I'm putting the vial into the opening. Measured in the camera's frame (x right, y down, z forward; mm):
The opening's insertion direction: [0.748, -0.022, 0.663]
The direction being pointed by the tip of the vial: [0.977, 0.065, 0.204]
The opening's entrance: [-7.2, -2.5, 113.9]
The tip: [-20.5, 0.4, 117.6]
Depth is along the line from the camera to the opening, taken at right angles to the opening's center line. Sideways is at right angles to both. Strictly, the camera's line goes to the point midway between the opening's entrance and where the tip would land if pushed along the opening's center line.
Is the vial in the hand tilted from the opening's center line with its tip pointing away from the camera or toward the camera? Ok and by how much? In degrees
29.8 degrees toward
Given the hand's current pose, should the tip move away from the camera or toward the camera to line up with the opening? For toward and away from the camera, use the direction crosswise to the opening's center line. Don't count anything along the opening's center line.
Toward
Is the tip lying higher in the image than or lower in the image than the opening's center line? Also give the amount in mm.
2.8 mm lower
